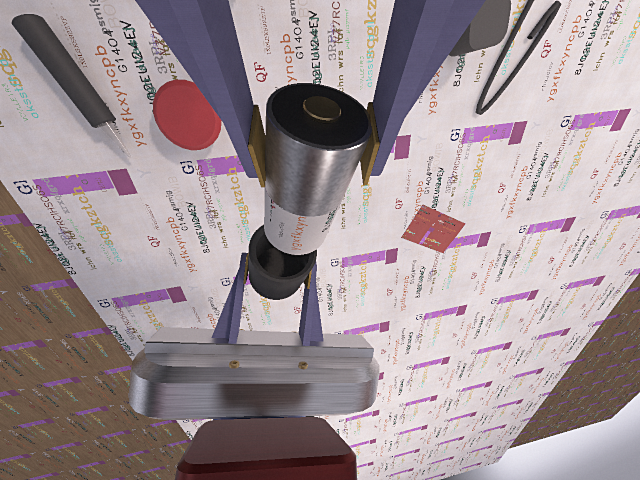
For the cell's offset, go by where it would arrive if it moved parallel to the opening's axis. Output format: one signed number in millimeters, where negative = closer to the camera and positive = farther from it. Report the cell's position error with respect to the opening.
1.8

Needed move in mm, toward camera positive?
1.8 mm

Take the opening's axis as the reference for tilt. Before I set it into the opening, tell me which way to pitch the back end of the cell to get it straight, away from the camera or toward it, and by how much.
Toward the camera by 2°

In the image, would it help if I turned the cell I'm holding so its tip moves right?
No

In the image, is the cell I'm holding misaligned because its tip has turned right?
Yes

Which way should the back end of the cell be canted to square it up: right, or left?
It should be canted right.

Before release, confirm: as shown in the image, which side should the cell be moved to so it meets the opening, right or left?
Left

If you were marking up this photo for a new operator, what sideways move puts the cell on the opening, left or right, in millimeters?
Left, 2.0 mm

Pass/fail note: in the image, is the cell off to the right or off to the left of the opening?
Off to the right
